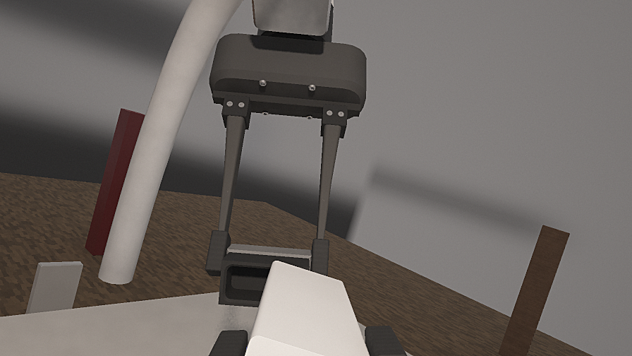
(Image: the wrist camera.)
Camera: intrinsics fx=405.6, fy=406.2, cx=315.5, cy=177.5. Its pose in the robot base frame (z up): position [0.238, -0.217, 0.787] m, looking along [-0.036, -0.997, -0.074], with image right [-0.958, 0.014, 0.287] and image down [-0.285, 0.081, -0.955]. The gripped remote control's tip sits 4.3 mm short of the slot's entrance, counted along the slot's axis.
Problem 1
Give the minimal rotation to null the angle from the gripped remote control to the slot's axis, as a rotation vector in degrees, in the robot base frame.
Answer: [0, 0, 0]
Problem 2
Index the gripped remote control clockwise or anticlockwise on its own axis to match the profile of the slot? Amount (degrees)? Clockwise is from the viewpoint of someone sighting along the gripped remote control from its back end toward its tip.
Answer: 13.3 degrees anticlockwise
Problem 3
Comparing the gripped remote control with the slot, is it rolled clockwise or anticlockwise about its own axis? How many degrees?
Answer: 13.3 degrees clockwise
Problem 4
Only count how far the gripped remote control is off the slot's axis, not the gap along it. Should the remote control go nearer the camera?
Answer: No
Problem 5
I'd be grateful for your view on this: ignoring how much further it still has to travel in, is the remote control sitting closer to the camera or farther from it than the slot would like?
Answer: closer
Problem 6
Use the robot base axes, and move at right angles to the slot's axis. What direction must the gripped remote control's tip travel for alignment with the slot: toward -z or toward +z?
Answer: -z
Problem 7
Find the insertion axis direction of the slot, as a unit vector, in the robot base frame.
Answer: [0.00, -1.00, -0.06]
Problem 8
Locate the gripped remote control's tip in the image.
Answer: [304, 285]
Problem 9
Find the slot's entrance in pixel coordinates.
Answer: [263, 285]
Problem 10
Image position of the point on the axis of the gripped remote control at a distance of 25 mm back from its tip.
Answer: [304, 300]
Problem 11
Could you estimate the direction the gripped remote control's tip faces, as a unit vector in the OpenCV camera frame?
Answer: [-0.04, -0.03, 1.00]
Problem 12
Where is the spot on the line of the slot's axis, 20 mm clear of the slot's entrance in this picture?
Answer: [259, 297]
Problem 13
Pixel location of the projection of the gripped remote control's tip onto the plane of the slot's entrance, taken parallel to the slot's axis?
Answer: [304, 283]
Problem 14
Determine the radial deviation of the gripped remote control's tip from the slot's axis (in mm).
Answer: 22.1
